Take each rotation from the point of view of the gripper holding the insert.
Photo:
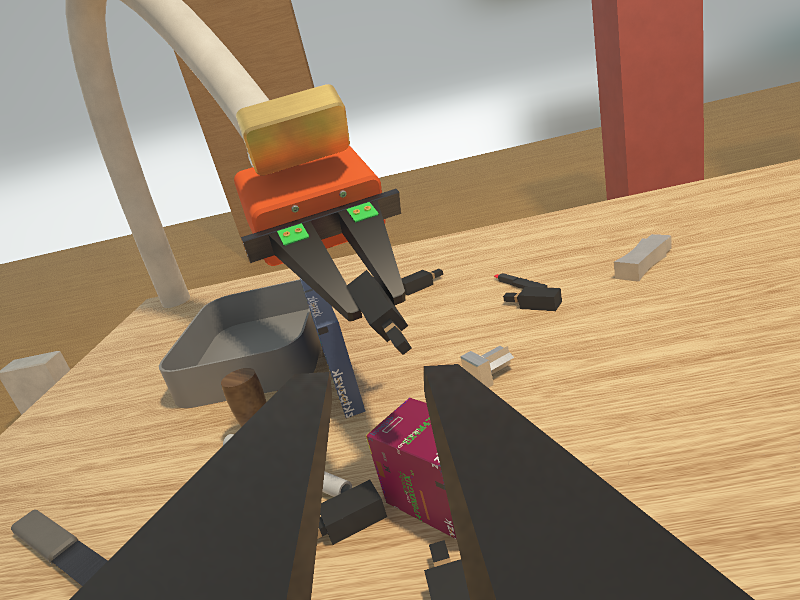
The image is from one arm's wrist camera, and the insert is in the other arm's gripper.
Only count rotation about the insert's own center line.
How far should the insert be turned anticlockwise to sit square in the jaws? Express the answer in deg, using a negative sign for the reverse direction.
25
